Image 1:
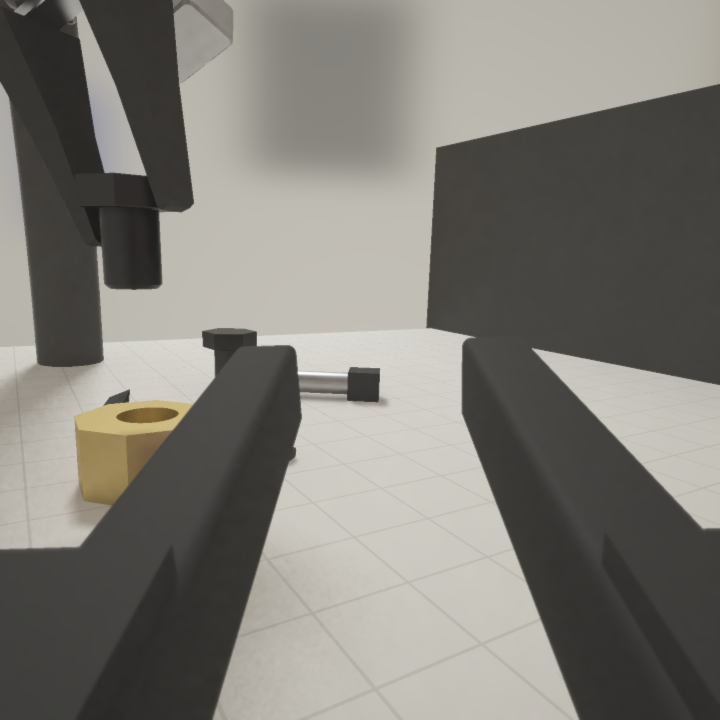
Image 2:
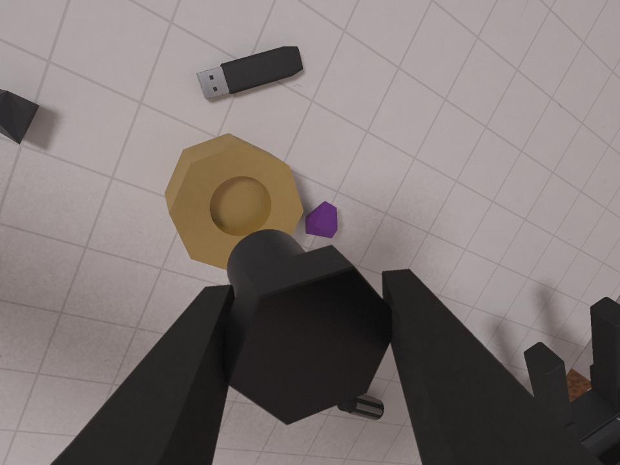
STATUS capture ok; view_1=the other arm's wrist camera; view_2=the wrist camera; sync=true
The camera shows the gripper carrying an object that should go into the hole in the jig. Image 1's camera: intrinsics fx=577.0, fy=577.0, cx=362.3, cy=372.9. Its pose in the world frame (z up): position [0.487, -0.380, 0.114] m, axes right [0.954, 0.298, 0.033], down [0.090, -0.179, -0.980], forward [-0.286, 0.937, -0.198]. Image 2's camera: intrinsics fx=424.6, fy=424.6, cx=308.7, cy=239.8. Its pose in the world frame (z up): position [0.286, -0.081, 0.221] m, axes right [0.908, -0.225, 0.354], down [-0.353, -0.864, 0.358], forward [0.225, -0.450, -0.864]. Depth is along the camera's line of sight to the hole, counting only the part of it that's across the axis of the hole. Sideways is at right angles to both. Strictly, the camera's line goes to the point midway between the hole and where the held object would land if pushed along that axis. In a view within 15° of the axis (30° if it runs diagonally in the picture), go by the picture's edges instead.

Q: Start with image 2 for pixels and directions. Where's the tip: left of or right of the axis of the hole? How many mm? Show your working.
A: Tip at [264, 263], hole at [241, 206]
Gap along the axis ≈ 61.4 mm
Pushed straight in, it lands at [229, 209]
Its miss has a component of 12.2 px left
Scale that way ≈ 2.16 px/mm
Offset = 12.2 / 2.16 = 5.6 mm
So: Left, 5.6 mm
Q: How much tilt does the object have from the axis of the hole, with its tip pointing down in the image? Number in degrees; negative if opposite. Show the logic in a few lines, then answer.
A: Tip at [264, 263]
30 mm back along its center line: [292, 308]
If it were straight, that would be at [293, 307]
The difference has a component of 1.2 px down in the image
At about 3.15 px/mm, that's 1.2 / 3.15 = 0.4 mm
Its rear end leans asin(0.4 / 30) = 1° that way, so its tip points up in the image
So: -1
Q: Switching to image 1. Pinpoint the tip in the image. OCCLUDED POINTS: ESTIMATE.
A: [134, 288]
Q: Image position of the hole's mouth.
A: [148, 414]
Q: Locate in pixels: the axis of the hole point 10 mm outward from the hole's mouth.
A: [147, 395]
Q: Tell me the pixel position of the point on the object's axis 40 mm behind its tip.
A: [129, 200]
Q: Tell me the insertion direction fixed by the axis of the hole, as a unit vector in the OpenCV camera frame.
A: [-0.03, 0.98, 0.20]
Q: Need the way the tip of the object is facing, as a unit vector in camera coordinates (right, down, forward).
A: [-0.02, 0.98, 0.21]
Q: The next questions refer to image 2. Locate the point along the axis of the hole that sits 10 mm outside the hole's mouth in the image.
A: [246, 213]
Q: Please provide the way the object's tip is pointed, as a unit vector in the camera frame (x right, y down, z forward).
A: [-0.35, -0.37, 0.86]
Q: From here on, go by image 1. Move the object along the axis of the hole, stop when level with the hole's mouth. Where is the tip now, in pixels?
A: [139, 413]
